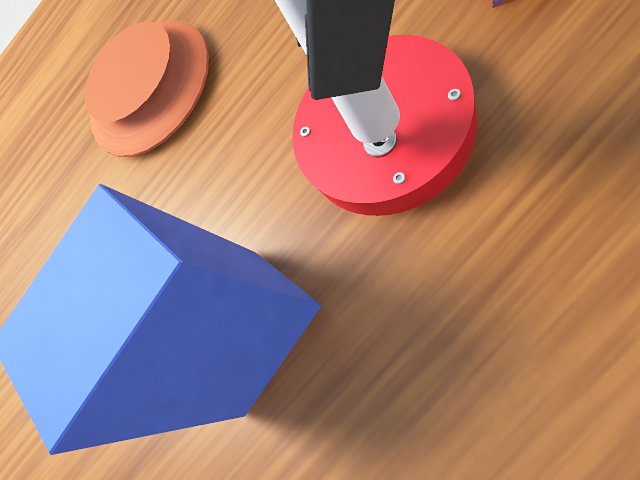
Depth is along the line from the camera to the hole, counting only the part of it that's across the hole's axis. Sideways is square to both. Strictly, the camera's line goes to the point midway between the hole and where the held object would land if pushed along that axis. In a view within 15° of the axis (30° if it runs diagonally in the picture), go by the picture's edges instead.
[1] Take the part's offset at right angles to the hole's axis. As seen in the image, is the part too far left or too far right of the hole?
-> Too far right
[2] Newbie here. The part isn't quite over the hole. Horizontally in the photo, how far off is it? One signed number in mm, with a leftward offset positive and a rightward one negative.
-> -2.3 mm
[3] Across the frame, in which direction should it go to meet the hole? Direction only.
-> left
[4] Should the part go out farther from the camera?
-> Yes
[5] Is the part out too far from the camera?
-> No
